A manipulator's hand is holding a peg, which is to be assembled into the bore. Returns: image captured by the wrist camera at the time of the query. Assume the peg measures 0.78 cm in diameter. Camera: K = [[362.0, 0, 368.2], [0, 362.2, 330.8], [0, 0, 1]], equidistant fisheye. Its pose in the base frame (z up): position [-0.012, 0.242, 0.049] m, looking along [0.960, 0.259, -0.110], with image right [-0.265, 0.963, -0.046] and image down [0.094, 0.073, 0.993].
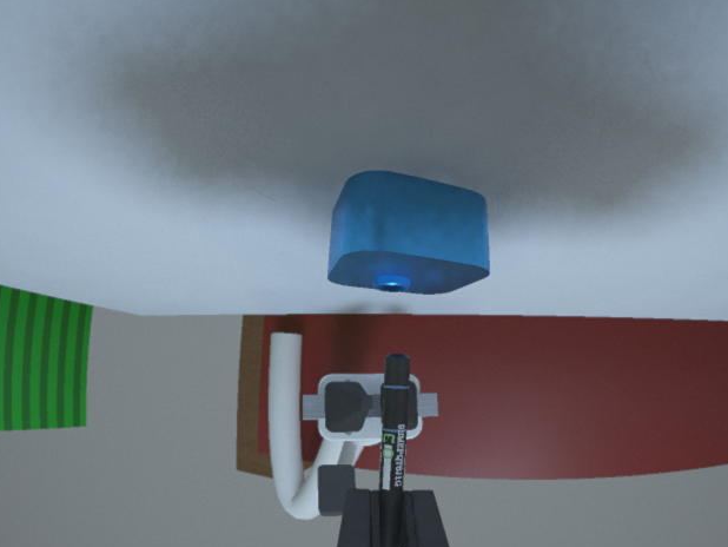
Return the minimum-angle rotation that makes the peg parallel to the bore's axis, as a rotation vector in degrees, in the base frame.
[0, 0, 0]
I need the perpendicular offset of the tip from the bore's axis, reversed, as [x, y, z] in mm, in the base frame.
[-2.6, -3.7, 0.0]
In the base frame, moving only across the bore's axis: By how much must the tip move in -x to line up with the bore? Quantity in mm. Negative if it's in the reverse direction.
2.6
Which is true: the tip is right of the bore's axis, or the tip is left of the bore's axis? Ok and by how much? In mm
2.6 mm right
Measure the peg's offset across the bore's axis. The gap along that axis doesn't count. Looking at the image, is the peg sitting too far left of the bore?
No
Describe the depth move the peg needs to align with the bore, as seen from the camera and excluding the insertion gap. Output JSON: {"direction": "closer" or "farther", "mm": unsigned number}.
{"direction": "closer", "mm": 3.7}
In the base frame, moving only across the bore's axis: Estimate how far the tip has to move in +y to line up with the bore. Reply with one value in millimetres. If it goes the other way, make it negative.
-3.7
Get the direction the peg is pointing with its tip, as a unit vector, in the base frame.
[0.00, 0.00, -1.00]
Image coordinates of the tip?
[397, 353]
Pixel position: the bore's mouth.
[391, 288]
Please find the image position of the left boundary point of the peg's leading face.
[389, 353]
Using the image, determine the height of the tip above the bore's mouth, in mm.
19.4
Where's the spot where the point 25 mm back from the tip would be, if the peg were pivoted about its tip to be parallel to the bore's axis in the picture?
[394, 435]
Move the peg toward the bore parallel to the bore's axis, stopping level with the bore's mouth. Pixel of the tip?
[400, 291]
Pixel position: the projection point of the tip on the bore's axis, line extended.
[389, 352]
